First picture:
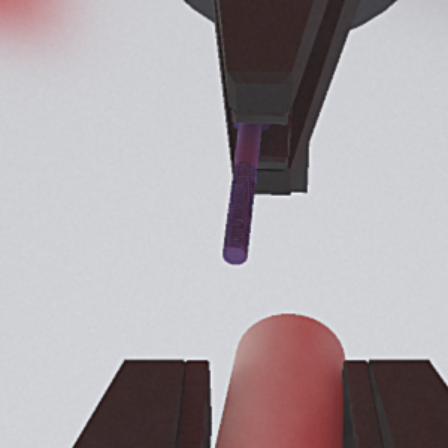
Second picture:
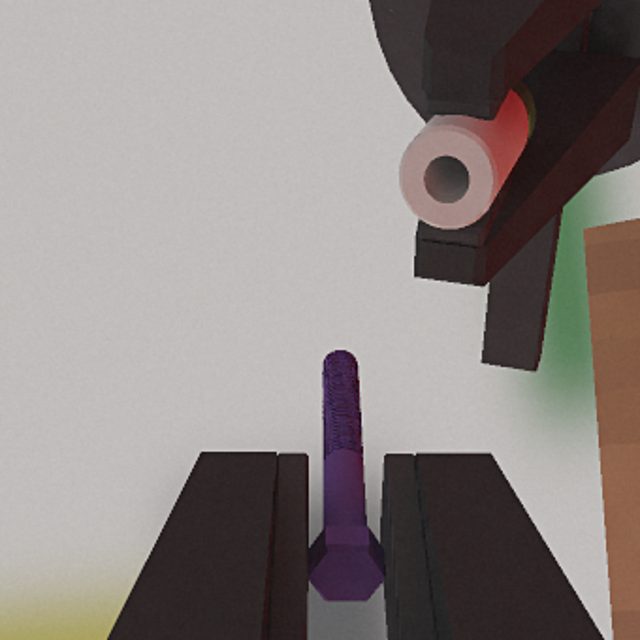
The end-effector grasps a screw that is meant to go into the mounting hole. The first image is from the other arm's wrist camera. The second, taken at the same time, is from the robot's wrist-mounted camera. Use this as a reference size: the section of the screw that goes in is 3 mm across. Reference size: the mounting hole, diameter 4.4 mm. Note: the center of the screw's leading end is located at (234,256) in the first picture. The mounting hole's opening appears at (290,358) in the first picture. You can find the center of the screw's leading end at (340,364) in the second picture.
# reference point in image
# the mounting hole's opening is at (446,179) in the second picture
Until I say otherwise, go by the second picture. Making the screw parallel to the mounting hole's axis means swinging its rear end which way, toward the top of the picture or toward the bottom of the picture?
up

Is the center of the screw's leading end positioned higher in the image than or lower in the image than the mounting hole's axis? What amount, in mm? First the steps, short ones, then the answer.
Tip at (340,364), mounting hole at (446,179)
Gap along the axis ≈ 24.1 mm
Pushed straight in, it lands at (412,257)
Its miss has a component of 81.2 px toward the bottom of the picture
Scale that way ≈ 10.24 px/mm
Offset = 81.2 / 10.24 = 7.9 mm
So: lower, 7.9 mm

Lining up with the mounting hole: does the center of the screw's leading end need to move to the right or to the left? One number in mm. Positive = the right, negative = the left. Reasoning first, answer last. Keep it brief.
Tip at (340,364), mounting hole at (446,179)
Gap along the axis ≈ 24.1 mm
Pushed straight in, it lands at (412,257)
Its miss has a component of 29.4 px to the left
Scale that way ≈ 10.08 px/mm
Offset = 29.4 / 10.08 = 2.9 mm
So: 2.9
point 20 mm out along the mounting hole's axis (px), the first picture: (303,254)
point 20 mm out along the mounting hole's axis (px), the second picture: (390,257)
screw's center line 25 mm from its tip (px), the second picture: (346,559)
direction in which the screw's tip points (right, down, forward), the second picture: [-0.01, -0.64, 0.76]
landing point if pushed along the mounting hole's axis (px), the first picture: (201,379)

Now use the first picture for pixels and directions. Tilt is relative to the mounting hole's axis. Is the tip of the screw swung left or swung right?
It's swung right.

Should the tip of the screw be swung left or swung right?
It should be swung left.

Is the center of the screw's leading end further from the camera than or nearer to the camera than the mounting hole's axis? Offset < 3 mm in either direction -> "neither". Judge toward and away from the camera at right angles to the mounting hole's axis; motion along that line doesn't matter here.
further

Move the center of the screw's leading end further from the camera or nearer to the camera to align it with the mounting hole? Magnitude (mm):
nearer, 4.1 mm

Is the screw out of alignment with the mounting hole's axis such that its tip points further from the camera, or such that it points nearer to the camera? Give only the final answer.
further

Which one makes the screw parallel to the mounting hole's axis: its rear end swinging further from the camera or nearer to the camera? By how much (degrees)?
further, 18 deg
